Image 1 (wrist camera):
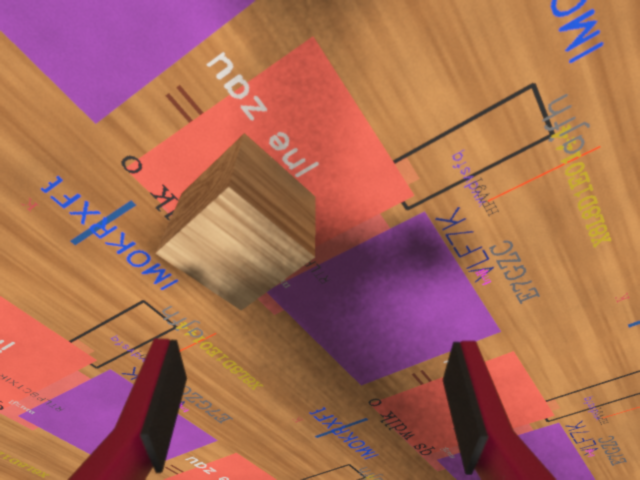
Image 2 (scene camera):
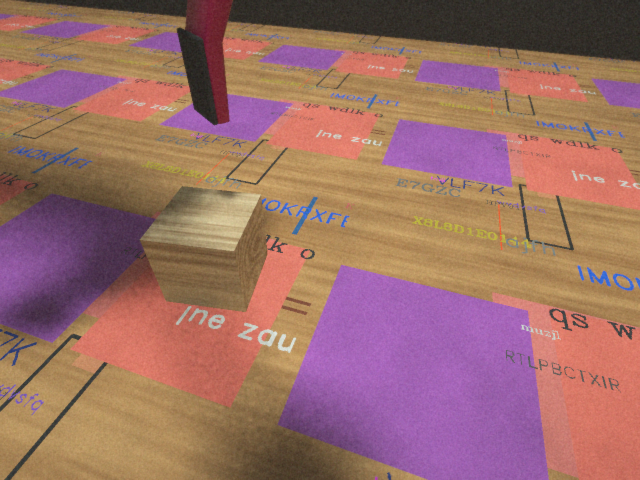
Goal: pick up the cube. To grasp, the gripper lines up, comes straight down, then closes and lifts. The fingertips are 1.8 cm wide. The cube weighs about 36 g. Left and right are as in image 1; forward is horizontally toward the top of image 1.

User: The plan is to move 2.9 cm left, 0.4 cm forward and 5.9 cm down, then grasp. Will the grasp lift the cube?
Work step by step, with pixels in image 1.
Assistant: Open fingertips: (142, 229) and (342, 231)
Their height above the table: 1.8 cm
Way in: clear.
The fingers overlap it by 2.1 cm from their tips.
Width at the pads: 5.4 cm
Once gripped, the pads press on it head-on.
Weight: about 36 g
Center of mass: (242, 222), 0.4 cm horizontally from the middle of where it's gripped
The pads can hold that.
Answer: Yes.

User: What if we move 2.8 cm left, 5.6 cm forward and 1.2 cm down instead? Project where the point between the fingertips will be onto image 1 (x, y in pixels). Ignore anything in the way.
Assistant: (197, 172)
